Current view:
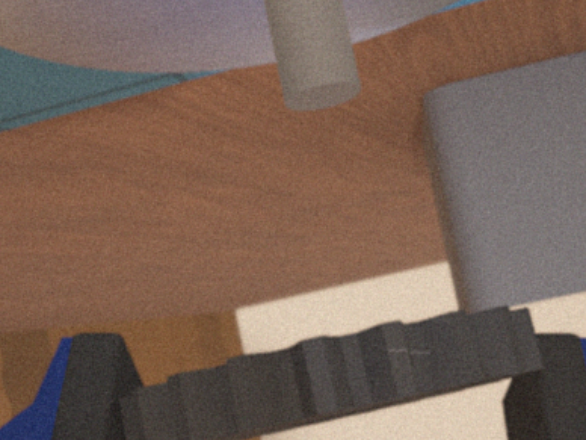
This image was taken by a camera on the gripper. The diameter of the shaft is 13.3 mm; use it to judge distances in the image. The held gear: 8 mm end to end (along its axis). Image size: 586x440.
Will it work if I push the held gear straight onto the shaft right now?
No. Tilt the held gear's tail end 7° away from the camera, pivoting on its leading end. Move the held gear 7.9 mm right and 16.2 mm away from the camera. Then slide it straight on.

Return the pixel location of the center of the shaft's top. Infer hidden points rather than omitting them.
[323, 97]

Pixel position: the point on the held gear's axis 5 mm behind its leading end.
[334, 394]

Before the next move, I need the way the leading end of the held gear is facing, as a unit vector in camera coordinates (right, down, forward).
[-0.21, -0.96, 0.18]

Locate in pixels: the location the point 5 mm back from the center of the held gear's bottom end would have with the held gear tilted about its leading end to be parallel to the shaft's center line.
[333, 394]

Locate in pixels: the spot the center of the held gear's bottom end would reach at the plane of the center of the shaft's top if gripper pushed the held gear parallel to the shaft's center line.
[268, 75]
